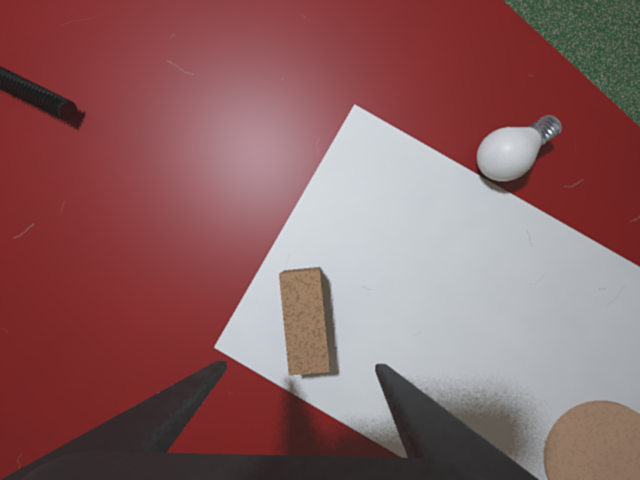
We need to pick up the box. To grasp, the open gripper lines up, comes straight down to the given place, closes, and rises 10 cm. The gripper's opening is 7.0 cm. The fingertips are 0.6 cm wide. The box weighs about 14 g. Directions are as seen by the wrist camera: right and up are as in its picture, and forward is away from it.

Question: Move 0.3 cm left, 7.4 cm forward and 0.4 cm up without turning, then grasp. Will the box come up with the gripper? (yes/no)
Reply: yes

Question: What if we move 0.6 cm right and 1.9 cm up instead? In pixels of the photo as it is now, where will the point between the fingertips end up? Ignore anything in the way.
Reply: [313, 328]

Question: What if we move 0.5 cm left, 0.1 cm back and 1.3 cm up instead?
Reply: [289, 340]
